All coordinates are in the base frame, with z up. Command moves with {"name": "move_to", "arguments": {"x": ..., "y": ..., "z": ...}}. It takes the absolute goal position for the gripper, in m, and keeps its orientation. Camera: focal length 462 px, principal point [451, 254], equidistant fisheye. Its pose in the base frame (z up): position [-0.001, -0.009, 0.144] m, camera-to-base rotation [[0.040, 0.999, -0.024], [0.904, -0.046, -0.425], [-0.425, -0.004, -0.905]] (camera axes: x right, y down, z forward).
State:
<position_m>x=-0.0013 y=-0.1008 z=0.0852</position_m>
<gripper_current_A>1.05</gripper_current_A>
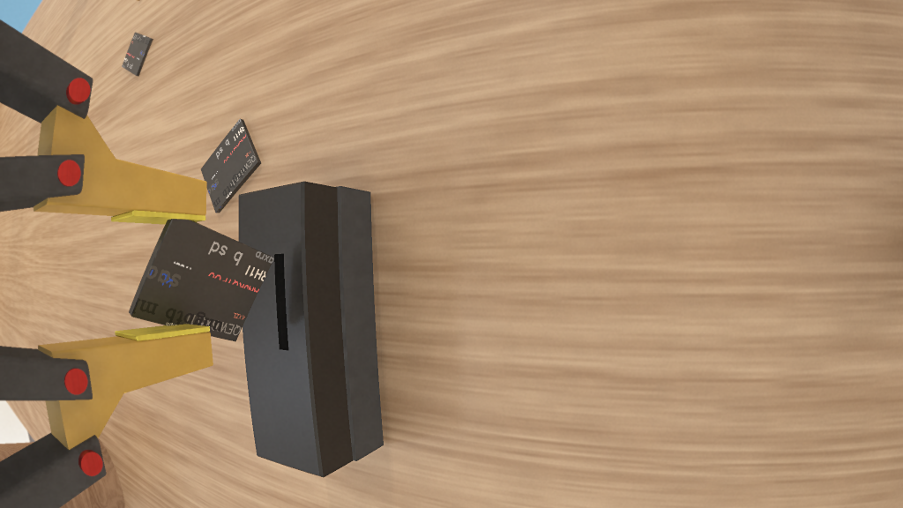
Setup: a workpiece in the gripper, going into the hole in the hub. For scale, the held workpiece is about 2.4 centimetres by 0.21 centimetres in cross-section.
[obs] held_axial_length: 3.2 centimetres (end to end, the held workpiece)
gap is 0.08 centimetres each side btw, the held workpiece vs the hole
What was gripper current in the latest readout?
1.05 A

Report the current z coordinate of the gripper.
0.0852

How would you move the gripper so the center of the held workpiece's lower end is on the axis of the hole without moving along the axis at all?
{"name": "move_to", "arguments": {"x": 0.0001, "y": -0.0985, "z": 0.0852}}
